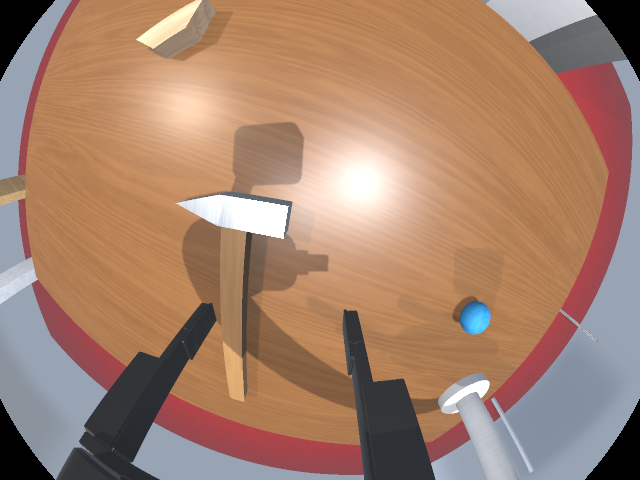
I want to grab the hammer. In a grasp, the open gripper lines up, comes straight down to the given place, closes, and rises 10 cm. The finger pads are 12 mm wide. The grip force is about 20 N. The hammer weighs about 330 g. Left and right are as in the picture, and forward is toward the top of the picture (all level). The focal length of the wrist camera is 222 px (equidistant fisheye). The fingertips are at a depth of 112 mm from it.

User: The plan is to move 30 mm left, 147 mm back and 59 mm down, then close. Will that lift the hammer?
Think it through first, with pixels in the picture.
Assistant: Open fingertips: [243, 379] and [304, 385]
Their height above the table: 13 mm
Way in: a finger hits the hammer at [240, 378].
Answer: No.

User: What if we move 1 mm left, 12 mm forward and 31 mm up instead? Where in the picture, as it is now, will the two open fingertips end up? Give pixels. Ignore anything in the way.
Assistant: [181, 327] and [348, 341]

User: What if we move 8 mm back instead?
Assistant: [217, 322] and [342, 329]

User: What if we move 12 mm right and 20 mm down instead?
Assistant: [244, 295] and [360, 298]

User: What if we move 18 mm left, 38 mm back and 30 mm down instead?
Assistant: [220, 327] and [312, 334]

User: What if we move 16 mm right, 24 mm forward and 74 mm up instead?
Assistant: [146, 395] and [440, 416]

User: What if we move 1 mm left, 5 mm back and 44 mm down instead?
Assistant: [238, 283] and [335, 286]

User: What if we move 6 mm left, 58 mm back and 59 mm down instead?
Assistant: [248, 325] and [327, 328]
